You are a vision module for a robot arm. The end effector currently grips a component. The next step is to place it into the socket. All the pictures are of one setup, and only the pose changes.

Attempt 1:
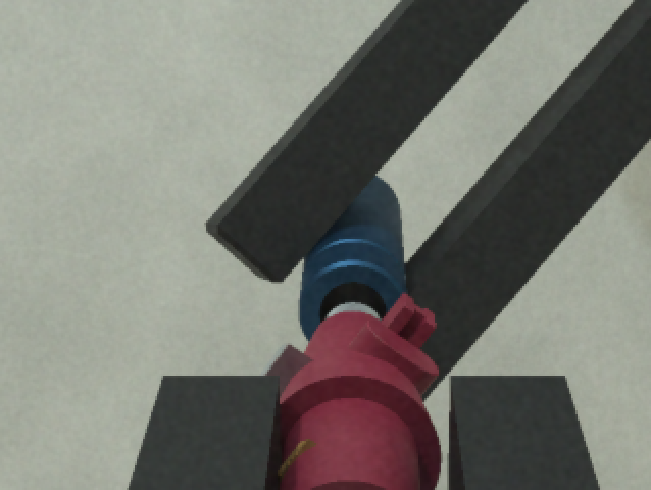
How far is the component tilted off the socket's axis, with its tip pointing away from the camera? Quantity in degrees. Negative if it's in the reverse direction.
0
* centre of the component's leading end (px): (352, 330)
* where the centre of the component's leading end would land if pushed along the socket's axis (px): (353, 314)
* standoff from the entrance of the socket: 0.0046 m

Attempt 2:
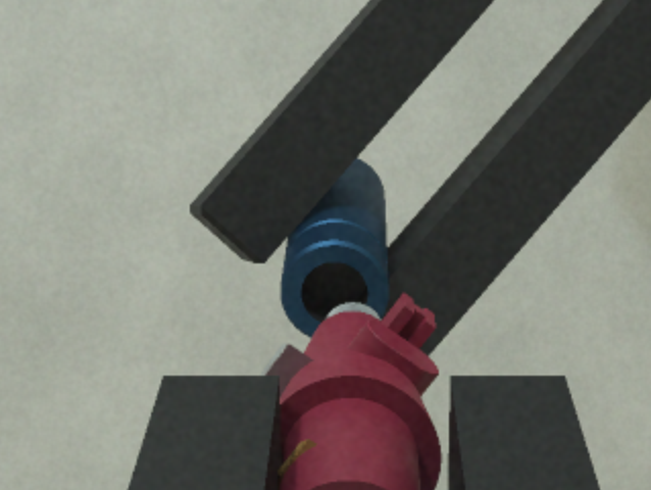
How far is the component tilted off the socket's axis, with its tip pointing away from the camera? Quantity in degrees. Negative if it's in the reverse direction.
0
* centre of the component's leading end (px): (352, 330)
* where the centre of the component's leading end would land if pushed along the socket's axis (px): (353, 307)
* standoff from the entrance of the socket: 0.0066 m

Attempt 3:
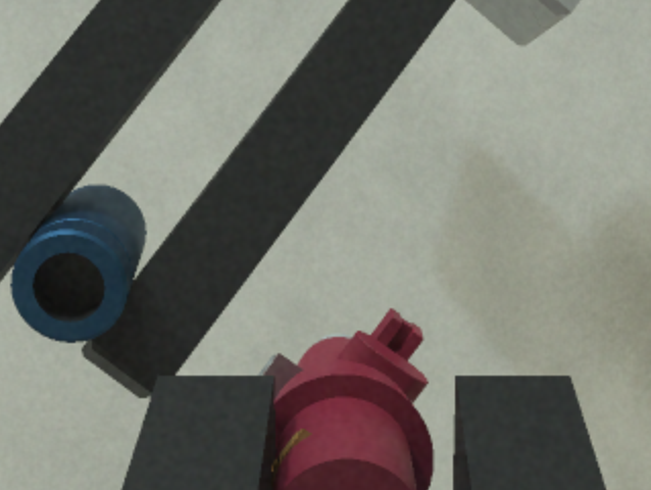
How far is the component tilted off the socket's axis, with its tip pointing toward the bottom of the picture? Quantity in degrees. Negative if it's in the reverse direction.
-2
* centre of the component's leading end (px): (337, 361)
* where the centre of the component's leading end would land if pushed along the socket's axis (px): (336, 358)
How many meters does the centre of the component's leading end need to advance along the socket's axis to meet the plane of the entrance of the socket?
Can't tell exactly when looking along the axis: roughly 0.0000 to 0.0150 m. A side view would help.
